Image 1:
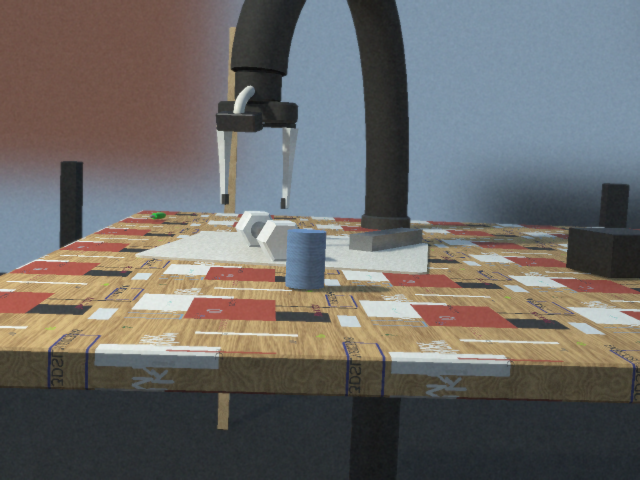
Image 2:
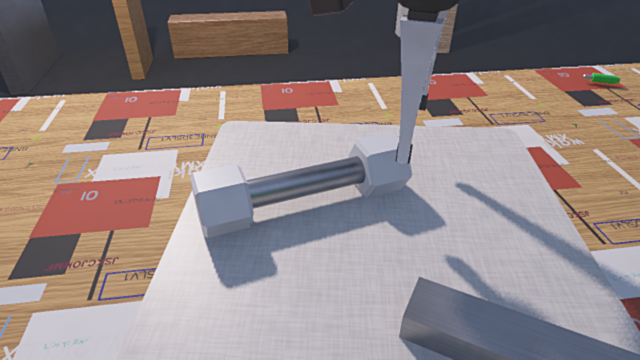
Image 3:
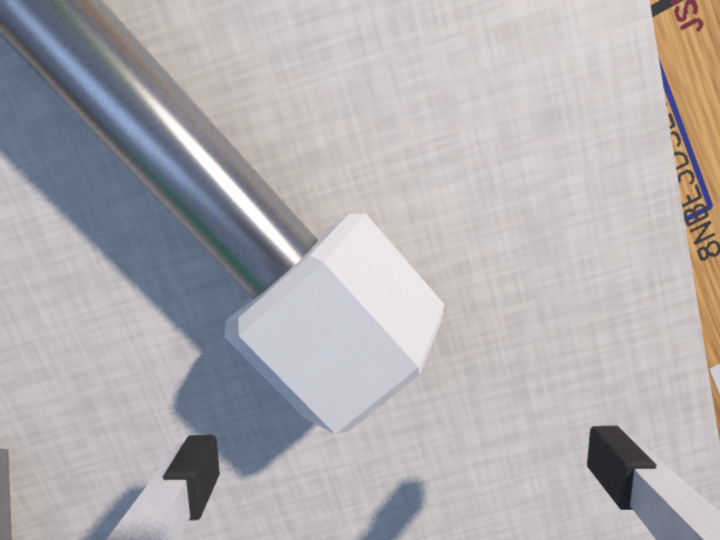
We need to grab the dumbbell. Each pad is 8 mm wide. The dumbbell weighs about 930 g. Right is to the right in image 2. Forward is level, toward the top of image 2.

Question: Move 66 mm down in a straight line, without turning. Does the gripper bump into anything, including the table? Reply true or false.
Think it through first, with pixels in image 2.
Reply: Path of the gripper's tip: (412, 132) to (403, 192)
Height above the table: 51 mm to -15 mm
After 52 mm, a finger hits the table at (389, 211).
Answer: true
